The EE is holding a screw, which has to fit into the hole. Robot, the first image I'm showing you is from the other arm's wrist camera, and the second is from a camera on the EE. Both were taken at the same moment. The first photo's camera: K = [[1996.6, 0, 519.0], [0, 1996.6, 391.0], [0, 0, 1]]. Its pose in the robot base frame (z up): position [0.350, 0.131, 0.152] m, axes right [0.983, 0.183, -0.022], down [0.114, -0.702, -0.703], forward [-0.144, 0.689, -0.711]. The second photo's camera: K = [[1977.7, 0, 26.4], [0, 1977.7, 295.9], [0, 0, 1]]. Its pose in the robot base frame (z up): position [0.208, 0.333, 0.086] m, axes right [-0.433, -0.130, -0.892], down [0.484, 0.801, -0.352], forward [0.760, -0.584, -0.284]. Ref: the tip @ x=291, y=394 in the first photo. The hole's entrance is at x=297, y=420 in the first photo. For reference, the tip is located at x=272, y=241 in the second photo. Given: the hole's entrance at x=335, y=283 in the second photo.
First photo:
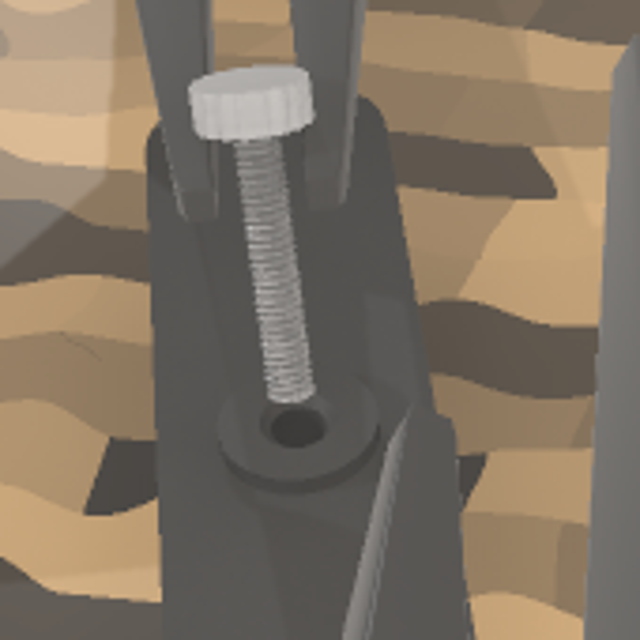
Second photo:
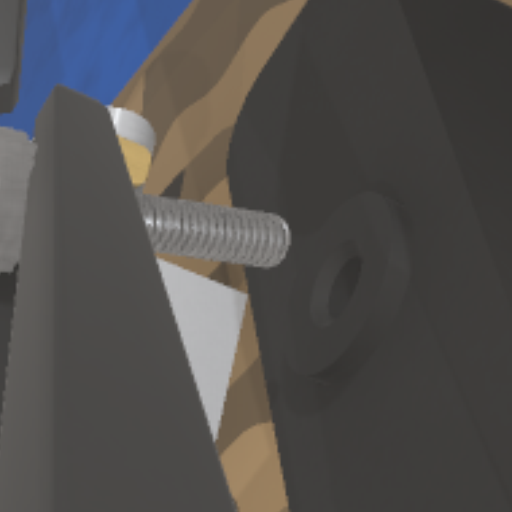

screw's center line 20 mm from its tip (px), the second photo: x=48, y=208

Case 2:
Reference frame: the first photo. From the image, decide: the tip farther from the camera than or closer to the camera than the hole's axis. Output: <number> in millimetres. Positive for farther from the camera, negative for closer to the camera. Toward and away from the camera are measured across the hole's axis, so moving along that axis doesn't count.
-1.9

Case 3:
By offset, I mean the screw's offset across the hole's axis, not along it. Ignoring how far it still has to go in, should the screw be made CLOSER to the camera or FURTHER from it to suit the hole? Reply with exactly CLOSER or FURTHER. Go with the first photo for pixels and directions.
FURTHER
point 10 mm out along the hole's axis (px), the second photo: x=215, y=232
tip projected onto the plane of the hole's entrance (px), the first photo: x=297, y=435
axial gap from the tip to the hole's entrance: 5.1 mm
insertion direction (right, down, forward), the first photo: [0.02, 0.70, 0.71]
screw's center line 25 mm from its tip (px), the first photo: x=252, y=107
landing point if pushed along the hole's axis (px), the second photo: x=333, y=266

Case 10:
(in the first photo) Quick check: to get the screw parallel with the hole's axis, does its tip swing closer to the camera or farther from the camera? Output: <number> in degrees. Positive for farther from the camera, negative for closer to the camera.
23.0

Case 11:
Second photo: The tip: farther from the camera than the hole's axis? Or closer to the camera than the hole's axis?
farther

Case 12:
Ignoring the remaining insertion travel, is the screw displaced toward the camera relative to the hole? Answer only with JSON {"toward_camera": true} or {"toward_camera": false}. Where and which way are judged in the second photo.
{"toward_camera": false}
